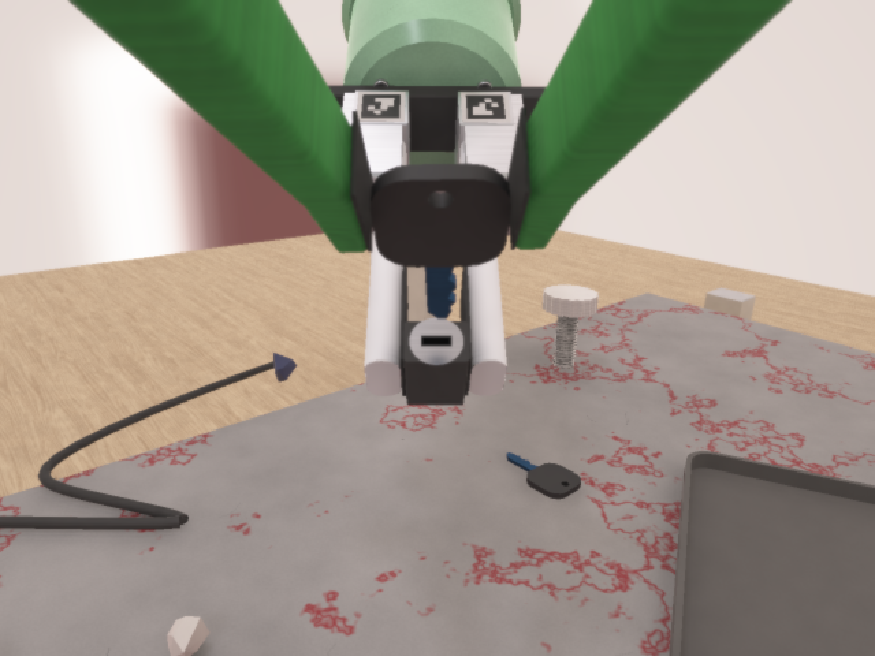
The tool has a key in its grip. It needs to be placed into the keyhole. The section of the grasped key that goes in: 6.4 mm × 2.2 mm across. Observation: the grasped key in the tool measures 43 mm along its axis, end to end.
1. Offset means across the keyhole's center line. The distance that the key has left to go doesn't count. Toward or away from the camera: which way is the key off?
Away from the camera
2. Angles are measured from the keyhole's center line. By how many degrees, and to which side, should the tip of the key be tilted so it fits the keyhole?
2° to the left
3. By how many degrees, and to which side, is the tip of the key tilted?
2° to the right
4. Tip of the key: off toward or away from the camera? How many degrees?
Away, 2°
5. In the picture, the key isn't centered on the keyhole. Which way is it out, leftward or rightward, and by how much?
Rightward, 1 mm
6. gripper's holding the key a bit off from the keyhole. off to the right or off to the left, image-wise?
to the right
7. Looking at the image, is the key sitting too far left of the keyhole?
No
